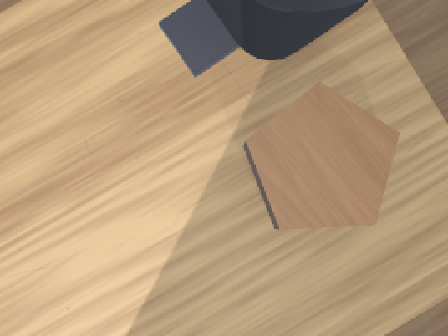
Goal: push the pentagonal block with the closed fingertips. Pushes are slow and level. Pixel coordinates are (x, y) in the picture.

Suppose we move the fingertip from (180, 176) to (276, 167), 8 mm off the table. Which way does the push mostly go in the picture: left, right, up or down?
right

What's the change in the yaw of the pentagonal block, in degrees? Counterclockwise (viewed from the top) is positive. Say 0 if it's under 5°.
0
